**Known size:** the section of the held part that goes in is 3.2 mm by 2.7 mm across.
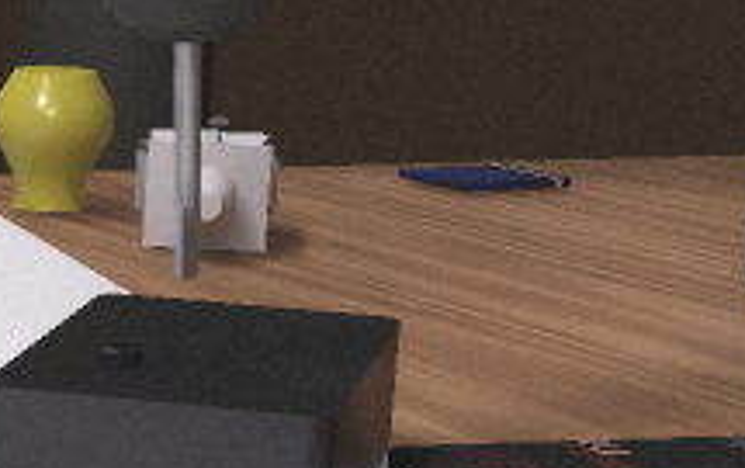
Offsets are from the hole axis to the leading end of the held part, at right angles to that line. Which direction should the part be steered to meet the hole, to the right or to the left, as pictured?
It should be steered to the left.
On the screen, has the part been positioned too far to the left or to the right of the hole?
It has been positioned too far to the right.
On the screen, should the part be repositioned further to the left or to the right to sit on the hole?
It should be repositioned further to the left.
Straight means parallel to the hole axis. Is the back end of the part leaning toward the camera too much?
Yes
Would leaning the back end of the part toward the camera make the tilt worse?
Yes
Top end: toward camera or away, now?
toward
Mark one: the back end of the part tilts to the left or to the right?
left
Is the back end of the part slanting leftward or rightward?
It slants leftward.
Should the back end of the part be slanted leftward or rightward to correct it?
It should be slanted rightward.
